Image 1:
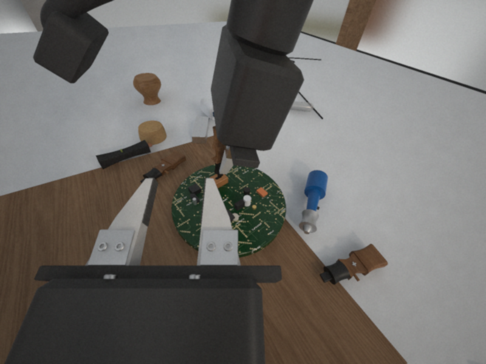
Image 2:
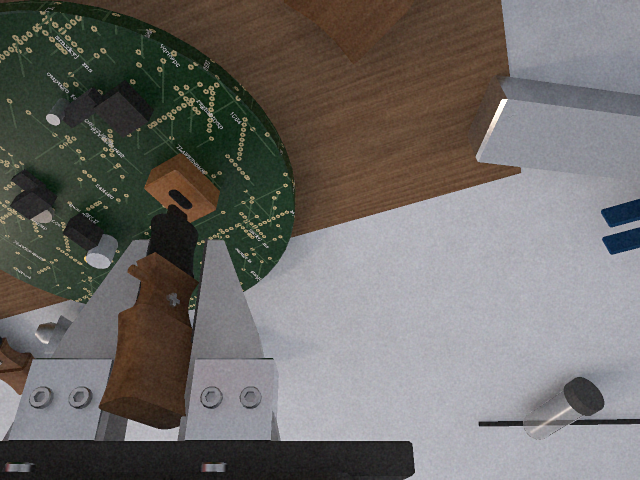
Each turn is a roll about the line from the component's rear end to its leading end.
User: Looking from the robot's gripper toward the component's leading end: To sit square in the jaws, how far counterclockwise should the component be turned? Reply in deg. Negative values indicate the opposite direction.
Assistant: -30
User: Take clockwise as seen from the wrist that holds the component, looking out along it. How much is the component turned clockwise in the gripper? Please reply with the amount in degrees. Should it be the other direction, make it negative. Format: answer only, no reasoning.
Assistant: -30
